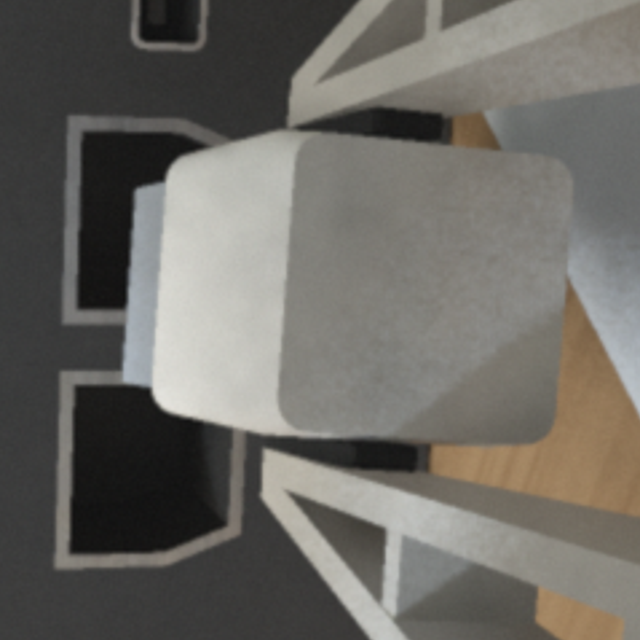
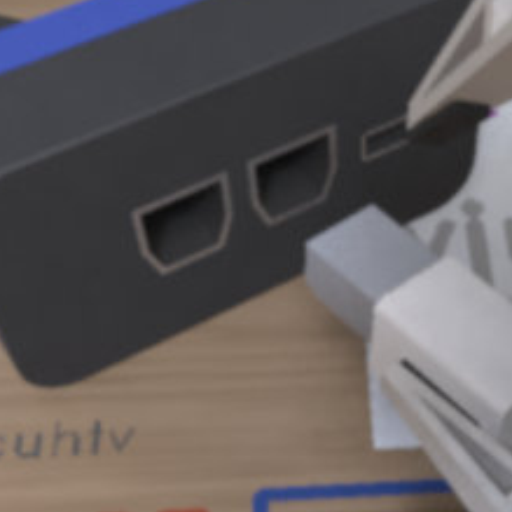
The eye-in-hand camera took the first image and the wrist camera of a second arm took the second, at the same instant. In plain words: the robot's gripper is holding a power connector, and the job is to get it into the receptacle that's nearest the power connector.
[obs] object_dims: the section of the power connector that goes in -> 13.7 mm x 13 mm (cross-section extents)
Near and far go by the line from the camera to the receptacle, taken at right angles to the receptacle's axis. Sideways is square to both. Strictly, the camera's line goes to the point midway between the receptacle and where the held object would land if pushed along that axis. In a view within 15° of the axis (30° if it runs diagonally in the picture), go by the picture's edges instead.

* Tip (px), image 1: (215, 292)
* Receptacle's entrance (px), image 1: (161, 222)
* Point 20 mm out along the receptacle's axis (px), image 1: (225, 257)
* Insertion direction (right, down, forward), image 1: [-0.27, -0.21, 0.94]
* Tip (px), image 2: (337, 252)
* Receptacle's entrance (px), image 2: (294, 179)
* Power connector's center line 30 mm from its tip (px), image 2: (470, 365)
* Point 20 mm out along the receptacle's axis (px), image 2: (358, 253)
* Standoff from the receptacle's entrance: 18 mm
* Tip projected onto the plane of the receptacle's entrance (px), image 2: (279, 185)
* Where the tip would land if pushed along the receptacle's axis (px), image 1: (158, 257)

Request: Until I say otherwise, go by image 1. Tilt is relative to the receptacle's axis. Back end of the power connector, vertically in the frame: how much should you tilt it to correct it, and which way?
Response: 8°, down

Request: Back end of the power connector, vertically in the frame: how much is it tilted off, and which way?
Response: 8°, up

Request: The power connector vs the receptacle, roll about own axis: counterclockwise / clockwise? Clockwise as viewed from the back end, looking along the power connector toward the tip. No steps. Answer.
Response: Clockwise

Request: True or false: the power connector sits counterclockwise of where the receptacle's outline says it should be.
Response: False.

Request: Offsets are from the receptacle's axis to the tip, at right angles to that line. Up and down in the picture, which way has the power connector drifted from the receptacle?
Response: Down

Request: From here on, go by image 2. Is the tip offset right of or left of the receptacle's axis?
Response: Left

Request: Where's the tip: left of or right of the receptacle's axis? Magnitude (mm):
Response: Left, 2 mm
